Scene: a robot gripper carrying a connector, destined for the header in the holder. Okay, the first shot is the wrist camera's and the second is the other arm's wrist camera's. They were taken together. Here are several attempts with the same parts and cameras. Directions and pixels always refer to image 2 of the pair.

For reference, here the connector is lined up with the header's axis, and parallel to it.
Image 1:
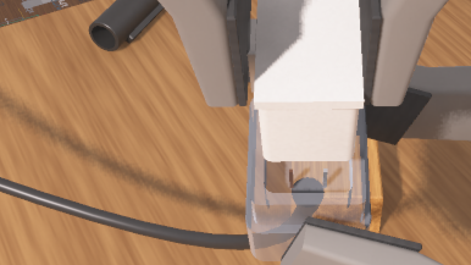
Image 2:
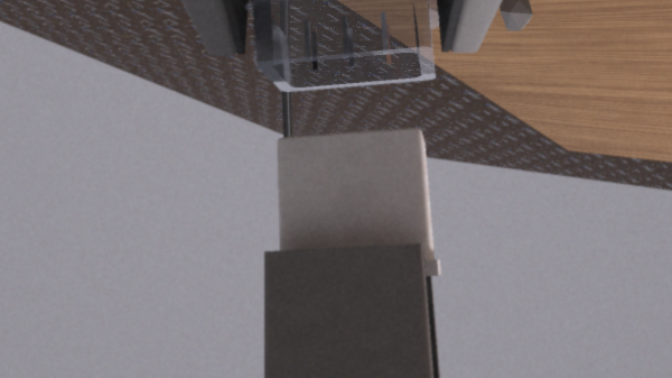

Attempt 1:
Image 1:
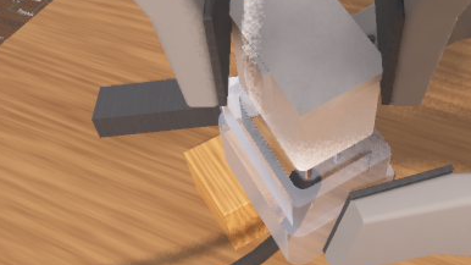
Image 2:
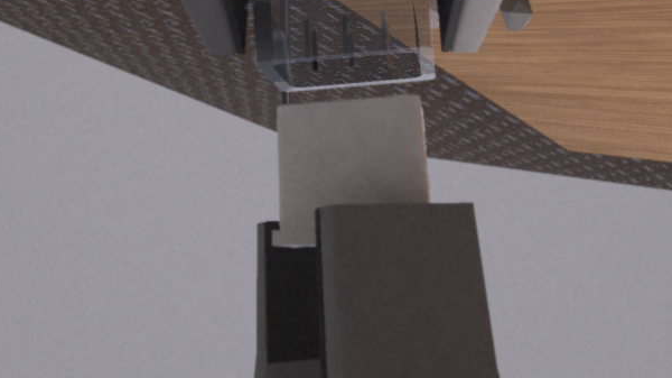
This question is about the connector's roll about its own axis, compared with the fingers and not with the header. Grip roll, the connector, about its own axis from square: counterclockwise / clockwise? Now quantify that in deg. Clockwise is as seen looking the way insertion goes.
31 degrees counterclockwise
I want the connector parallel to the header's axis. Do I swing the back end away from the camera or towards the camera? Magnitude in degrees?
0 degrees
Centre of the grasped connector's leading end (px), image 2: (352, 108)
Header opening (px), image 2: (349, 71)
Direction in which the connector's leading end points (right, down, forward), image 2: [-0.05, -0.96, 0.28]
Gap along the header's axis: 5.9 mm

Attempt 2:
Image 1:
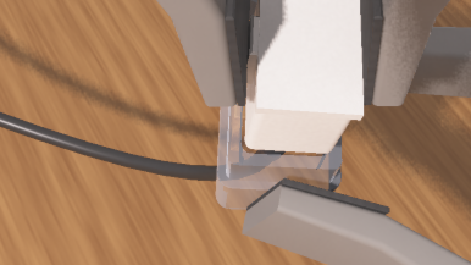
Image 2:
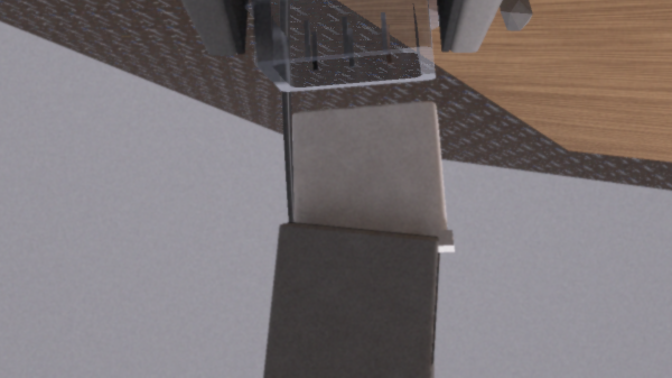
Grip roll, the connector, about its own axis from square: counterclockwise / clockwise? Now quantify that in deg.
1 degree clockwise
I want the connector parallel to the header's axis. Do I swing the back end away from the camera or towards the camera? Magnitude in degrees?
2 degrees away
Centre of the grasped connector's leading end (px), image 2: (367, 117)
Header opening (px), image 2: (349, 71)
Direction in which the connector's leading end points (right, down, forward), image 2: [-0.04, -0.95, 0.32]
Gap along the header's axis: 7.5 mm
